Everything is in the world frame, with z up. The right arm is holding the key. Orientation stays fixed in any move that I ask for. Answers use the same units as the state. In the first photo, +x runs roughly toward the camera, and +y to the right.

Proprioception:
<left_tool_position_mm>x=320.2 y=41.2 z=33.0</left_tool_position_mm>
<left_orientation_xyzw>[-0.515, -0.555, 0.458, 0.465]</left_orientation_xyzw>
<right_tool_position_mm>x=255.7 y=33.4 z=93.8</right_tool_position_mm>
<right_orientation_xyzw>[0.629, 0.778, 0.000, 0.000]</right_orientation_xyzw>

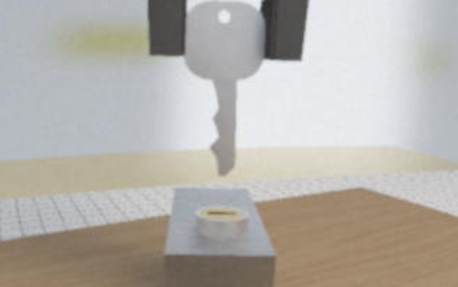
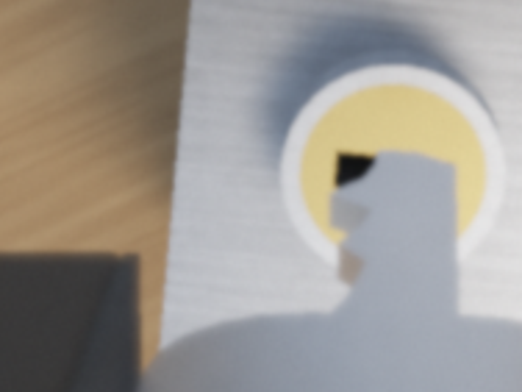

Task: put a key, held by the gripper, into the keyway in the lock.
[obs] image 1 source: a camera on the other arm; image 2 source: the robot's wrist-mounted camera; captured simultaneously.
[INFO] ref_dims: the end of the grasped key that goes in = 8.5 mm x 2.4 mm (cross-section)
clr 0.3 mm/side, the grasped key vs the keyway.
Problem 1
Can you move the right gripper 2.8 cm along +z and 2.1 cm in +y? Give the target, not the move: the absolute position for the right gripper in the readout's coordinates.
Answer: x=255.7 y=54.4 z=121.8
